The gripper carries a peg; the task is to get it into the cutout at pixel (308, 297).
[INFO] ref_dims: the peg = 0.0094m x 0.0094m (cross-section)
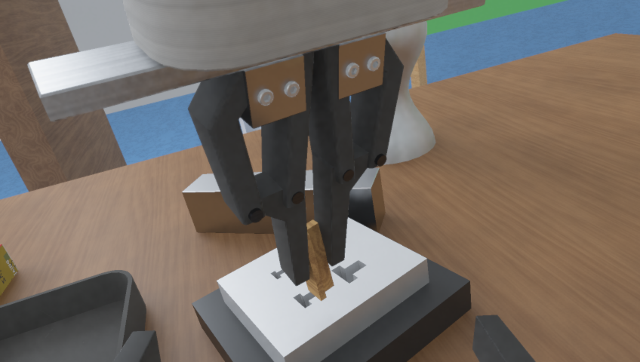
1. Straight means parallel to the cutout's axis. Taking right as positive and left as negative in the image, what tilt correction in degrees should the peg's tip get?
-2°

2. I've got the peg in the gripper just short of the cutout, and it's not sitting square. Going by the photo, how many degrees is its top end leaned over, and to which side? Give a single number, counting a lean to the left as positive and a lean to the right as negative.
2°

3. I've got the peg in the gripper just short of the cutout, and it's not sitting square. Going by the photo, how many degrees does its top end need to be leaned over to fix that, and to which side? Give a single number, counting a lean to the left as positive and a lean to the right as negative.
-2°

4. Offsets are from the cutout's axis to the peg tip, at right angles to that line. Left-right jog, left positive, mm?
7.4 mm

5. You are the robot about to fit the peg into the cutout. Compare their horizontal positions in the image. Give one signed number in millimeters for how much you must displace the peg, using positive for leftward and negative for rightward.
+7.4 mm

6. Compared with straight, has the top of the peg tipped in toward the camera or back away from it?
It has tipped 4 degrees in toward the camera.

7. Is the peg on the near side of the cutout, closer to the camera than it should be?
Yes

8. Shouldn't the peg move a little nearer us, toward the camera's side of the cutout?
No

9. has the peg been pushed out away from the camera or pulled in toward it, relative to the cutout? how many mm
pulled in toward the camera, 12.4 mm
